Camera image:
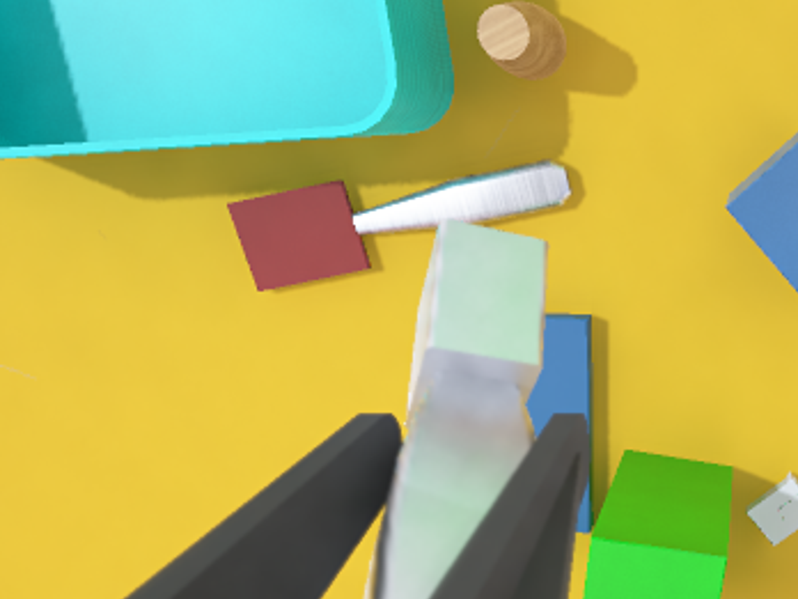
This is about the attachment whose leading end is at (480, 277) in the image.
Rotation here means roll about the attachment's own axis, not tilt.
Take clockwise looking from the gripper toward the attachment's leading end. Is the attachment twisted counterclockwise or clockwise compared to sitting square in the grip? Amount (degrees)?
clockwise, 25°

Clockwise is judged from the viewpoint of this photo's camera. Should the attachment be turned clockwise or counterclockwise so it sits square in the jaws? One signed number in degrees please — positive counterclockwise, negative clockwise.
25

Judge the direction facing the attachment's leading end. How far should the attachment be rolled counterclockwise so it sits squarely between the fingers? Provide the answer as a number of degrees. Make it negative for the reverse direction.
-25

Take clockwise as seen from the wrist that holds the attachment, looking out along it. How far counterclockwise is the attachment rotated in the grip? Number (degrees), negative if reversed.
-25
